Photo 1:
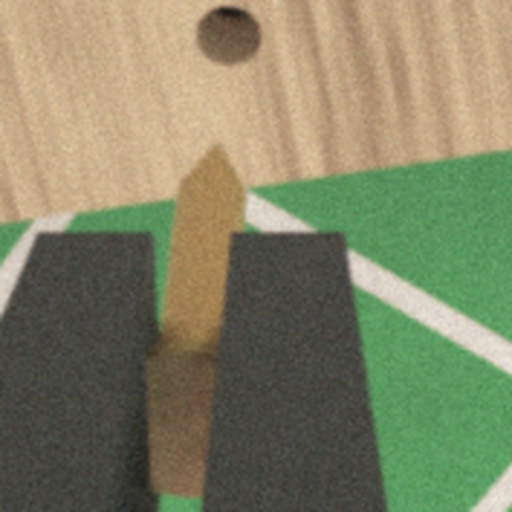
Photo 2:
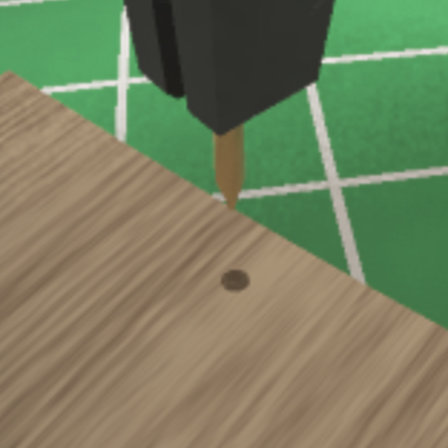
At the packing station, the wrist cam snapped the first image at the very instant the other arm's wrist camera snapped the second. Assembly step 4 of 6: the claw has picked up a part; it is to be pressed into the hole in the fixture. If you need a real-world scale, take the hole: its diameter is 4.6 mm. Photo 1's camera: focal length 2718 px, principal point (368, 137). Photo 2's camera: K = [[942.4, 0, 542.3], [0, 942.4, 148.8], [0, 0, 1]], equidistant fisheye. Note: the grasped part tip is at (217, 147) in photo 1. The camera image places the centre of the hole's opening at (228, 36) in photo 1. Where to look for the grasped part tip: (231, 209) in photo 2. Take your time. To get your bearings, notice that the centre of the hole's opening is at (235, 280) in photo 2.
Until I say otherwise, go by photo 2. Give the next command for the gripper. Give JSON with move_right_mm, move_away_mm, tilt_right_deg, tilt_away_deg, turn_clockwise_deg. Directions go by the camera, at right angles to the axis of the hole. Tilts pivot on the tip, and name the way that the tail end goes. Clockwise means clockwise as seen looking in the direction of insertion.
{"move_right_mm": 0.0, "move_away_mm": 0.0, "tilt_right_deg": 0, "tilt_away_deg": 0, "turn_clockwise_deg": 0}
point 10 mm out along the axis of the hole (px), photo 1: (221, 105)
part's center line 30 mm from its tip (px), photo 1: (189, 420)
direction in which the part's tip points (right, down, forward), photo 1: [0.00, -0.48, 0.88]
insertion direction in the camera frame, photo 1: [0.00, -0.48, 0.88]
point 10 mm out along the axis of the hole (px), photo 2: (232, 236)
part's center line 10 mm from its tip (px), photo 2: (229, 158)
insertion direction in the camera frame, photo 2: [-0.19, 0.74, 0.64]
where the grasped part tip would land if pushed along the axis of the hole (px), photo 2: (235, 280)
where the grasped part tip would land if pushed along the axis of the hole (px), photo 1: (228, 36)

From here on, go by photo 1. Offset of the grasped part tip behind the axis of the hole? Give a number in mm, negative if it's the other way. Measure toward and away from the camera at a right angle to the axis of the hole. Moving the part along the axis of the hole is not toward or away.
0
